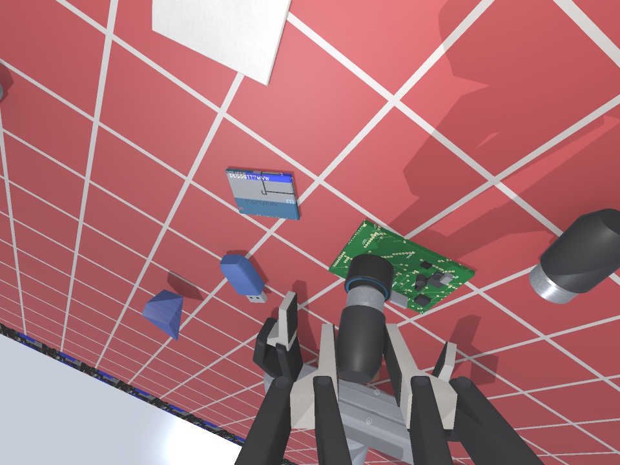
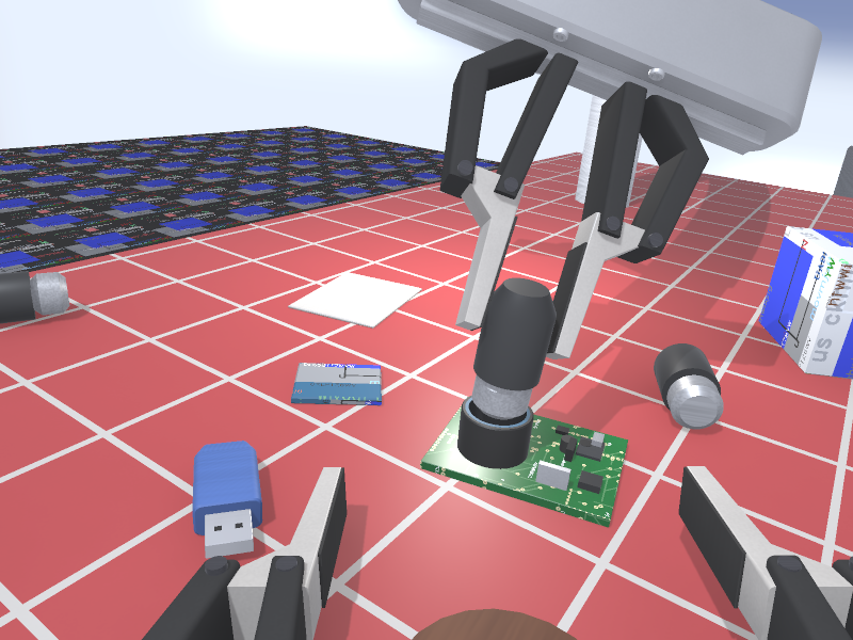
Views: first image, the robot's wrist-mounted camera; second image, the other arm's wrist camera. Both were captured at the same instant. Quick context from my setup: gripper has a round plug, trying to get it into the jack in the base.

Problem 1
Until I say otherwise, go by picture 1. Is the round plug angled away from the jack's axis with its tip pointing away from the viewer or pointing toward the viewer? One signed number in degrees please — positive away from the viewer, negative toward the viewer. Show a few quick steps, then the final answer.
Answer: If it were straight, the round plug would be seen about 56° from end-on
It's seen about 58° from end-on
Its back end leans 58 - 56 = 2° away from the viewer, so its tip points toward the viewer
So: -2
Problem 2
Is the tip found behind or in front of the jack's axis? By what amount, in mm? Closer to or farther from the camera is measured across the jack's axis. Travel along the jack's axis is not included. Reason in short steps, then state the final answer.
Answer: Picture 1: tip at (366, 292), jack at (366, 291)
Picture 2: tip at (498, 408), jack at (497, 409)
Let g be the gap along the axis, d the offset away from picture 1's camera, and s the offset to the right in picture 1
s ≈ 0.0 mm
In picture 1 it looks 0.7 mm out along the axis: 0.82 g + 0.57 d = 0.7
In picture 2 it looks 0.5 mm out along the axis: 0.86 g - 0.5 d + 0.05 s = 0.5
Solving: g = 0.7 mm, d = 0.2 mm
So: behind, 0.2 mm
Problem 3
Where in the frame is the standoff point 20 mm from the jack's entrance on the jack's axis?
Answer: (359, 324)
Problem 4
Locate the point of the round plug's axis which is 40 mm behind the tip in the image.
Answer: (356, 367)
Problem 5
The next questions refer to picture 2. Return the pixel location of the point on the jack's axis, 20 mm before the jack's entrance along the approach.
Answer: (504, 356)
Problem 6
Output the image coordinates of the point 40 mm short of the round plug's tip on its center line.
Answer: (523, 299)
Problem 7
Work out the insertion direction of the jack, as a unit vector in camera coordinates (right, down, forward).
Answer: [-0.08, 0.92, 0.38]
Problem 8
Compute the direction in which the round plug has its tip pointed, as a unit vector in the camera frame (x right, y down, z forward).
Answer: [-0.15, 0.89, 0.42]
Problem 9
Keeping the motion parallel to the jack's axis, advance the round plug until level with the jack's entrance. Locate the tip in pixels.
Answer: (497, 409)
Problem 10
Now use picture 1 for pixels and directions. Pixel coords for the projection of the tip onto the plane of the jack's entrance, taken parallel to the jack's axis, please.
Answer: (366, 291)
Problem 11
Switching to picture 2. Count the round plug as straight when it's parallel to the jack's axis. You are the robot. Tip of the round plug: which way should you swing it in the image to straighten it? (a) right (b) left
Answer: a
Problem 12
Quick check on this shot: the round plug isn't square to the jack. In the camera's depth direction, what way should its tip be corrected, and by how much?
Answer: Toward the camera, 2°
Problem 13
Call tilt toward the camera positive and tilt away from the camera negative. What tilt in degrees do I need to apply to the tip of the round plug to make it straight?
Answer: +2°
